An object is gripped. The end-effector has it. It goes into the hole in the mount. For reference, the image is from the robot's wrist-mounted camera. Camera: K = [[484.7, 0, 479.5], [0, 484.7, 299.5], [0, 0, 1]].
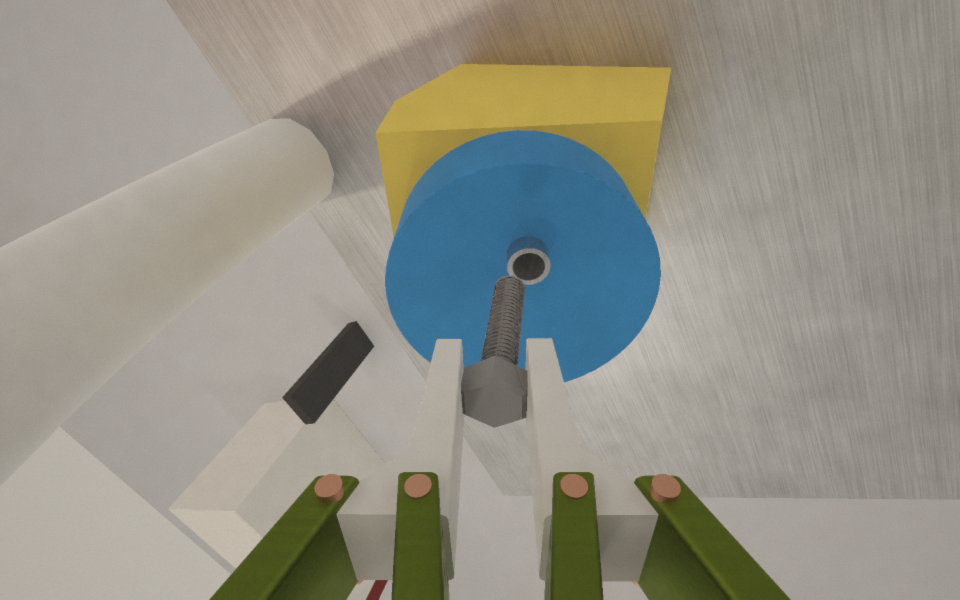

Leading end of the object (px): x=509, y=287
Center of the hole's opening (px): x=528, y=267
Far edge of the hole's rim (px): x=529, y=280
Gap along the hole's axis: 18 mm
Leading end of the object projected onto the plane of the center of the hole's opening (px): x=508, y=257
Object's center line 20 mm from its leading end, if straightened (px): x=512, y=327
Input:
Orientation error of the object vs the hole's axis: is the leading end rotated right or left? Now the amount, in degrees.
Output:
6° right
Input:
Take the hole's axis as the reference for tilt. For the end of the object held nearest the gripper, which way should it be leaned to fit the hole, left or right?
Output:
right
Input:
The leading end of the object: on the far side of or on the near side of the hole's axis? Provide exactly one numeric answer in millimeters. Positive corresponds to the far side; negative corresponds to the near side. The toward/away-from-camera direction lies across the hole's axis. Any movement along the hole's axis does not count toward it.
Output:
-5
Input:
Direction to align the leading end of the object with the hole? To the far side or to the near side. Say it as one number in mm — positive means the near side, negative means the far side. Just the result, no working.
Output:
-5
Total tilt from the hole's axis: 7°
